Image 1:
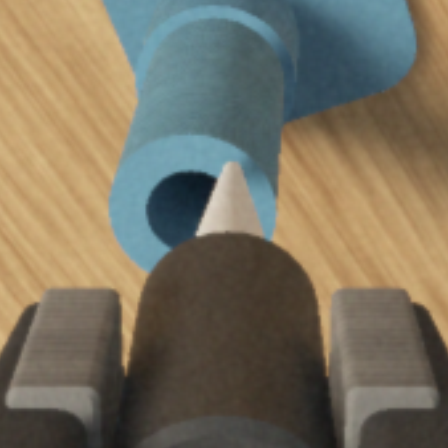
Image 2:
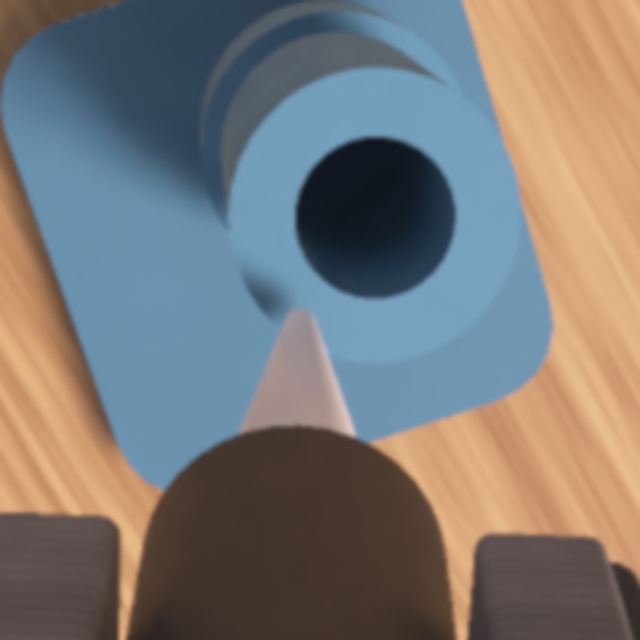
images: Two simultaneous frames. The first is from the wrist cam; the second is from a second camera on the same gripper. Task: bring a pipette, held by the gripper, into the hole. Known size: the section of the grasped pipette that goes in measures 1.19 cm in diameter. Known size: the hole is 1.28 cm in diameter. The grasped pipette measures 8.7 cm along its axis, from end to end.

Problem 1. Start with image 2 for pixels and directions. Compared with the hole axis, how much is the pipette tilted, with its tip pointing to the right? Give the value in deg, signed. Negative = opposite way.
3.1
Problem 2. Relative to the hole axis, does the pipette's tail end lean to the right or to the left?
left
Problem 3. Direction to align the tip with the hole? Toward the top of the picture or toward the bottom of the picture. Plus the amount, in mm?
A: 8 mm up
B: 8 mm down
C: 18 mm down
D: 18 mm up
A
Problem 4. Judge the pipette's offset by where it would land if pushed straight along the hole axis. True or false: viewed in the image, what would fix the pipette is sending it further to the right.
True
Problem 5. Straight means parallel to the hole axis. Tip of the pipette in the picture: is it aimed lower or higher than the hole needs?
higher
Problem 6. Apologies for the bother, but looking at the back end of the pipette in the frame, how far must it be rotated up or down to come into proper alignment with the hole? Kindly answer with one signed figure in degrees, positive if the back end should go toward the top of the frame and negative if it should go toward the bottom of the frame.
+7.0°
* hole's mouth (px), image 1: [192, 212]
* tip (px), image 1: [232, 169]
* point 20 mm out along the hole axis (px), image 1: [179, 284]
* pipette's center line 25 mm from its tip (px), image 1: [230, 235]
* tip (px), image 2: [300, 322]
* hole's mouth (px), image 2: [375, 218]
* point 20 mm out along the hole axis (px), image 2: [397, 257]
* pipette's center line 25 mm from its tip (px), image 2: [297, 433]
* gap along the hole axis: 3 mm
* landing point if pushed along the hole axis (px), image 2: [298, 315]
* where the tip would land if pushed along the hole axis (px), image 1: [233, 160]
